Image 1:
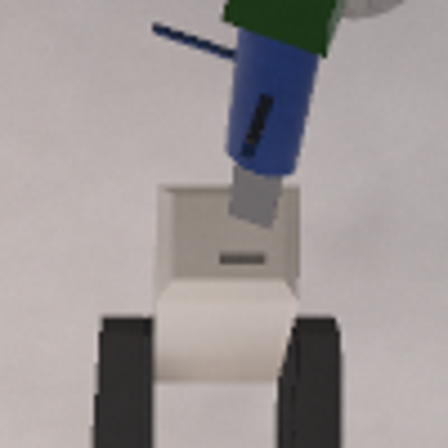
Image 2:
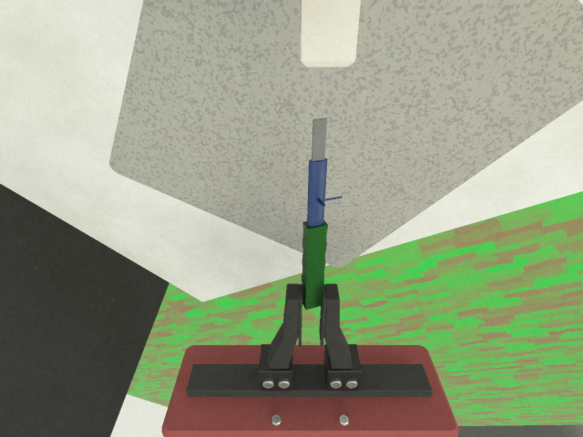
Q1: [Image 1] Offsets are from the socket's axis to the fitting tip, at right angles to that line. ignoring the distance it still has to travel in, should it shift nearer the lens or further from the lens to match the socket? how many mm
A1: further from the lens, 2.0 mm

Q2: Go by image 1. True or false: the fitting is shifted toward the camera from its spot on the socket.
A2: True

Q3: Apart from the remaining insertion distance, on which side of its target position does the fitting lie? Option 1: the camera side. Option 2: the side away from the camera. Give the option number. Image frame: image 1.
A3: 1

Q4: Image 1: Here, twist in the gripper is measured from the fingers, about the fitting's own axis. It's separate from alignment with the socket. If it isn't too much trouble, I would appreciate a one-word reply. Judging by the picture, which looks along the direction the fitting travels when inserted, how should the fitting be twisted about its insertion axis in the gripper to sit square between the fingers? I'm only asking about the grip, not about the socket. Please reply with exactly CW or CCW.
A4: CCW

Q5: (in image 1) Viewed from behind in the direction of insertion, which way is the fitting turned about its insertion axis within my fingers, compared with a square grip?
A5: Clockwise

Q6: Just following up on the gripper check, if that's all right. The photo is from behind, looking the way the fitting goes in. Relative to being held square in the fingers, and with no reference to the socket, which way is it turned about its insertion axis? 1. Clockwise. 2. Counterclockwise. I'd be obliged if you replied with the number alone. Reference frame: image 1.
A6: 1

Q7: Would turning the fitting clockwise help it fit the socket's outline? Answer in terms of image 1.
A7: No.

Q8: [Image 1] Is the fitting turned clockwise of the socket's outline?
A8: Yes.

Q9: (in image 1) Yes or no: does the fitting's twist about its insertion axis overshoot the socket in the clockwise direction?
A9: Yes
